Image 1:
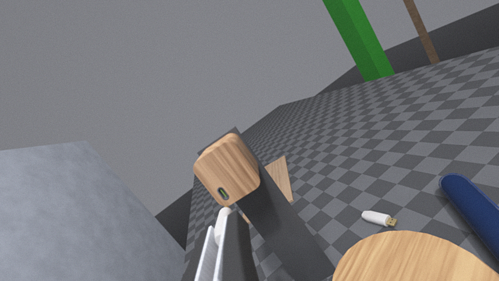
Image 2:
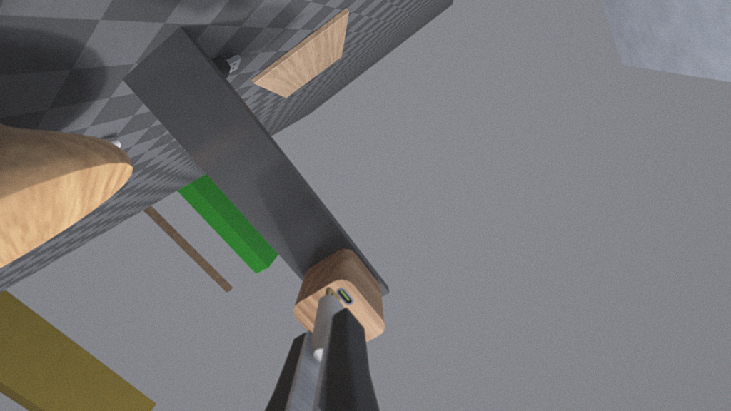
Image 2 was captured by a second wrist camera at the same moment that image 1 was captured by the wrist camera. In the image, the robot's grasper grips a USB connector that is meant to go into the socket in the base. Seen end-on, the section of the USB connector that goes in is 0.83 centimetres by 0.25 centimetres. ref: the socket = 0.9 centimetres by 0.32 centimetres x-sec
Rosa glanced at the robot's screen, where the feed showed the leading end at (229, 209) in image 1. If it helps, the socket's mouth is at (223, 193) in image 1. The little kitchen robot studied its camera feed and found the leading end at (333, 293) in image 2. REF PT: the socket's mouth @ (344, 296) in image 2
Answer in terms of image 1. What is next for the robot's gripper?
Tilt the USB connector's rear end 4° away from the camera, pivoting on its leading end. Move the USB connector 6 mm left and 6 mm towards the camera. Then push it straight in.
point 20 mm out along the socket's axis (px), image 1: (218, 210)
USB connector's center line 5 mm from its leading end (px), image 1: (228, 213)
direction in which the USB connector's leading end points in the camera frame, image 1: [0.00, -0.16, 0.99]
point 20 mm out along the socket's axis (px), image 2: (342, 328)
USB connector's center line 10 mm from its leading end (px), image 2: (330, 310)
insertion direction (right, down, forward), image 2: [-0.01, -0.35, 0.94]
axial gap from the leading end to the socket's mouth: 7 mm
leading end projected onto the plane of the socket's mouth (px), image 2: (334, 283)
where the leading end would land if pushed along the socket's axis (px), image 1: (230, 203)
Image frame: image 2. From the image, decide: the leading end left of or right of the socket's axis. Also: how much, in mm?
5 mm left
